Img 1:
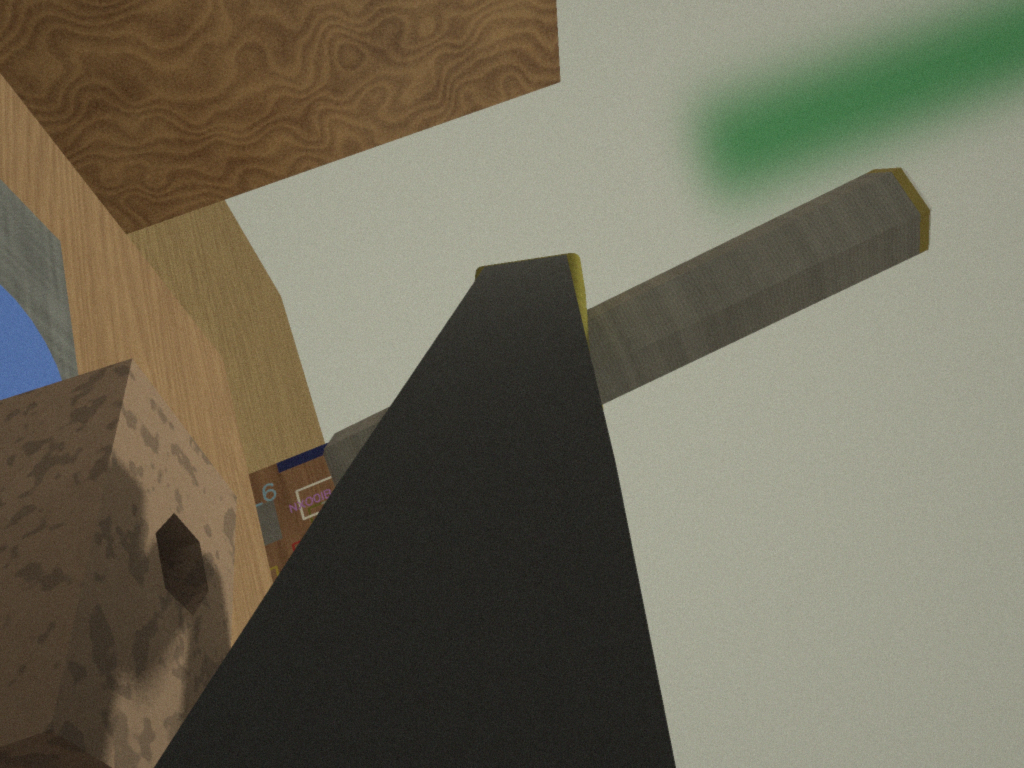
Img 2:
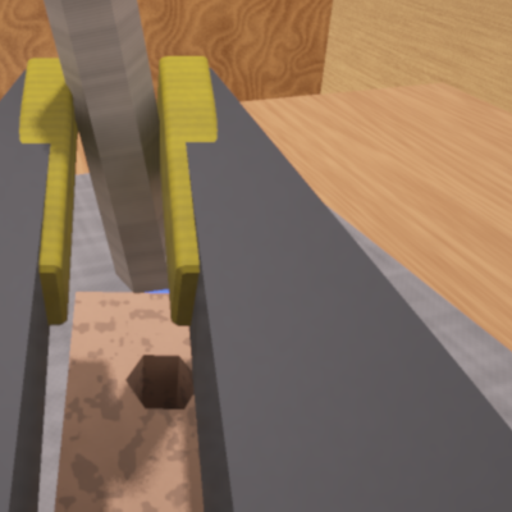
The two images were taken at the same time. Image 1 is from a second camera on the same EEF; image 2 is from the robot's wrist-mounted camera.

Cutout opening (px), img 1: (183, 563)
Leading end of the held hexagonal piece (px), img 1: (345, 476)
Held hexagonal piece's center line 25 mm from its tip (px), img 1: (547, 379)
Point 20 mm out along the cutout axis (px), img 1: (359, 504)
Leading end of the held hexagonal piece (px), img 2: (151, 271)
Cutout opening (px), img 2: (162, 380)
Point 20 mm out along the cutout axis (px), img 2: (167, 282)
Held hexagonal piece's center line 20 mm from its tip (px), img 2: (125, 155)
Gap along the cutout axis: 19.4 mm
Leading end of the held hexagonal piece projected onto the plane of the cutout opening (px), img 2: (148, 366)
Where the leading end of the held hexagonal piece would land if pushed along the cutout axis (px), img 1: (176, 532)
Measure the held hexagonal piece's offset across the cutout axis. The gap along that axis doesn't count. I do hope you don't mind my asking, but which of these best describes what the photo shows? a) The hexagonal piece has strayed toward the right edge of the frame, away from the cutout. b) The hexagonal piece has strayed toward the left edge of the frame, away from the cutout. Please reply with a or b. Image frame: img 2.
b
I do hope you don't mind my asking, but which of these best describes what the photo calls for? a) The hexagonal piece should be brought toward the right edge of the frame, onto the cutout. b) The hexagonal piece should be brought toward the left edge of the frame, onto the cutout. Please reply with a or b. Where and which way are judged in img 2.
a
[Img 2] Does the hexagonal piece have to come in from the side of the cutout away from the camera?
Yes
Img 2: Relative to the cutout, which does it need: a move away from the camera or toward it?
toward
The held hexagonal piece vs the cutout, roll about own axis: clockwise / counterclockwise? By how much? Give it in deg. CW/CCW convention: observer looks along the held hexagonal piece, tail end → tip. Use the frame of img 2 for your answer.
1° counterclockwise
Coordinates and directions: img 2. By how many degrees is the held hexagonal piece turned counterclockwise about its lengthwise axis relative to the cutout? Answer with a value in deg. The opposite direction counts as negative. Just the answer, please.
1
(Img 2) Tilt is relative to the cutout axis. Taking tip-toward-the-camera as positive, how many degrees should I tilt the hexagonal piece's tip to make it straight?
2 degrees
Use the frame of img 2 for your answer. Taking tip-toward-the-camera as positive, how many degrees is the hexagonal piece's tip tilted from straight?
-2 degrees
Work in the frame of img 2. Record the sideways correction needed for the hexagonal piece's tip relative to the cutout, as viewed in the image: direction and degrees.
Left, 11°
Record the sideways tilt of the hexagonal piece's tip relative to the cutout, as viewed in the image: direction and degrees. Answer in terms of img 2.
Right, 11°
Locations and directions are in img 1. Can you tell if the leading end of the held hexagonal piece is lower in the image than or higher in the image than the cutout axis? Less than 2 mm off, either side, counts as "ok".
Higher
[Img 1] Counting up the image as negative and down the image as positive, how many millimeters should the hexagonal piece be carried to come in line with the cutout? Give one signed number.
+3.4 mm
